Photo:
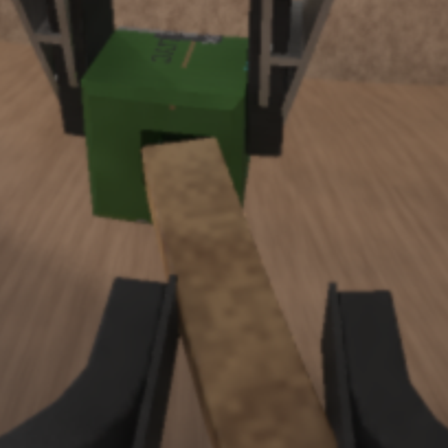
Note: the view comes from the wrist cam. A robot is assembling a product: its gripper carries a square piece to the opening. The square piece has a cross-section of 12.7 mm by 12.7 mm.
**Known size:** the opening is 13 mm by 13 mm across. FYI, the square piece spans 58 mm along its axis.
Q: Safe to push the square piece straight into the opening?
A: Not yet. Tilt the square piece's rear end 22 degrees left and 3 degrees closer to the camera, pivoting on its tip. Turn it 2 degrees clockwise, as seen from its rear end. Move the square piece 0.001 m left and 0.003 m farther from the camera. Then slide it straight in.
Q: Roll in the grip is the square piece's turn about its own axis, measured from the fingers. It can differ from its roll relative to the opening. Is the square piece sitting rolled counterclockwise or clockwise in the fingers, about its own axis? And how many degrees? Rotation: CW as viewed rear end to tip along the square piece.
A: Counterclockwise, 1 degree
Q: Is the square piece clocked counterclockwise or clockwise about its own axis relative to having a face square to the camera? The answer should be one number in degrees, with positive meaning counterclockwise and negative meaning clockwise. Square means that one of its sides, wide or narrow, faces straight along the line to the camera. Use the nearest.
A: -8
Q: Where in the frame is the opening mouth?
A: (175,162)
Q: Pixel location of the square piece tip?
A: (181,169)
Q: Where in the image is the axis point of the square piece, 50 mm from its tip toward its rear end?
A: (264,427)
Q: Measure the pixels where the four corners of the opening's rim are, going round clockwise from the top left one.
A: (139,128), (211,136), (211,193), (142,185)
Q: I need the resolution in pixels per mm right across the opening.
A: 5.5
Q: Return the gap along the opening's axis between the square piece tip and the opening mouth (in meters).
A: 0.006 m
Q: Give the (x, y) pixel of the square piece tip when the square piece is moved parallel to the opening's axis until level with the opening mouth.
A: (187,150)
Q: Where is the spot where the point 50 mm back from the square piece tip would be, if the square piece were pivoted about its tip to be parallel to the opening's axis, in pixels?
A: (110,401)
